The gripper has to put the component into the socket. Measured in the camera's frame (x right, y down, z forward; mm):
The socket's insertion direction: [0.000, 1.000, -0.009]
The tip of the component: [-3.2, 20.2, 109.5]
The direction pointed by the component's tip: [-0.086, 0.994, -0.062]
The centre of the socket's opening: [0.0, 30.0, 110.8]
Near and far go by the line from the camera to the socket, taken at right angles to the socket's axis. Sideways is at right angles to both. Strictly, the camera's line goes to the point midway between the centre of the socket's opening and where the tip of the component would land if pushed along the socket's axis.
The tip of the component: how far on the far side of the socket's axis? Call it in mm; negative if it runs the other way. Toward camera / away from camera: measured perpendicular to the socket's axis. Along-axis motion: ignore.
-1
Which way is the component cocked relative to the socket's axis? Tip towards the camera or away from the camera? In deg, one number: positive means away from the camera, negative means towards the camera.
-3.0
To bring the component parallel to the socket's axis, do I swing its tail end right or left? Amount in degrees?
Left, 5.0 deg
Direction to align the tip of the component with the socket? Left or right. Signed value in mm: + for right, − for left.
3
